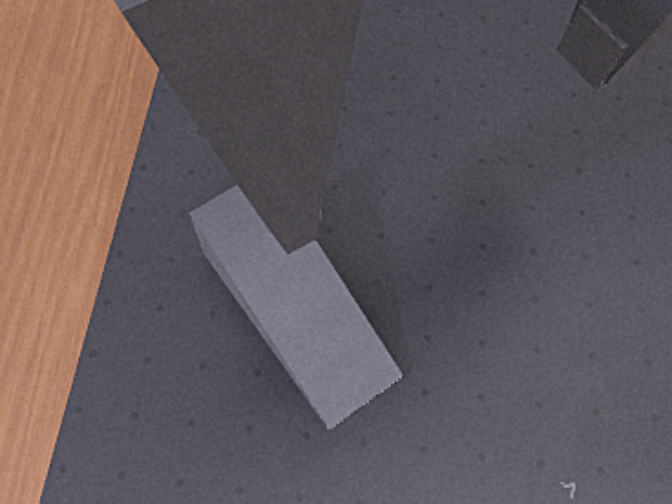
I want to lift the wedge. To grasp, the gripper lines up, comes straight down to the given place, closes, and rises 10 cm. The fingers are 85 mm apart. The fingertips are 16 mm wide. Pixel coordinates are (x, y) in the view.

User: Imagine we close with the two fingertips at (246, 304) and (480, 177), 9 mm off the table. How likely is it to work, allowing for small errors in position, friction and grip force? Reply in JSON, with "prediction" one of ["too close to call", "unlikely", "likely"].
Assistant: {"prediction": "too close to call"}
